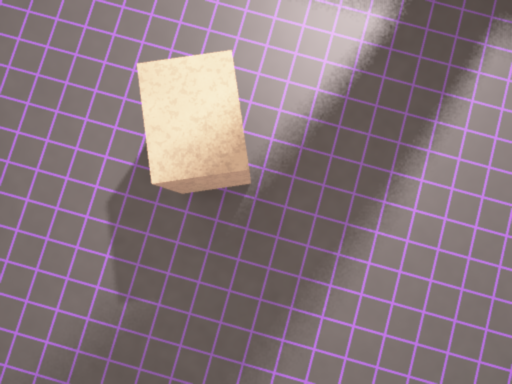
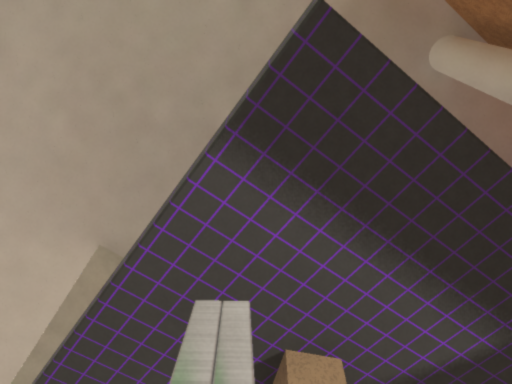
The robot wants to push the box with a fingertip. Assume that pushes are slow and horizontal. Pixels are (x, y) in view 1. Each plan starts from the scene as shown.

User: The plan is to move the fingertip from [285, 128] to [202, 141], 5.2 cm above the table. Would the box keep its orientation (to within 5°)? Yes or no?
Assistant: No

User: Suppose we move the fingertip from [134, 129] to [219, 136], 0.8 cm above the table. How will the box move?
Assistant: It slides, and turns clockwise by about 55° (seen from above).

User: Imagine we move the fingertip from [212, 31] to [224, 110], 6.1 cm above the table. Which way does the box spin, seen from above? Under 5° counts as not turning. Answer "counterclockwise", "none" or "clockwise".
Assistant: clockwise

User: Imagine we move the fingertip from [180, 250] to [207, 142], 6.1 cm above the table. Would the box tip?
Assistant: No.

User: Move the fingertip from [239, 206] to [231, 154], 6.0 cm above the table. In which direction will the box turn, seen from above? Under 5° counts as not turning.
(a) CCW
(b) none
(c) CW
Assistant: a

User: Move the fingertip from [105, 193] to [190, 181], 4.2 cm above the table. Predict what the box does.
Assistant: It slides, and turns counterclockwise by about 40° (seen from above).
